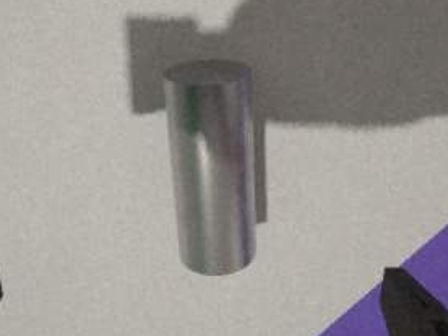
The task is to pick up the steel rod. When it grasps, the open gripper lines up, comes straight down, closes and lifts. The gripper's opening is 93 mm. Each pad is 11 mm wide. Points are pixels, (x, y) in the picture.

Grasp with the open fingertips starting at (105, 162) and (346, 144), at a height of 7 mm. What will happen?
It's held firmly, and lifts cleanly.
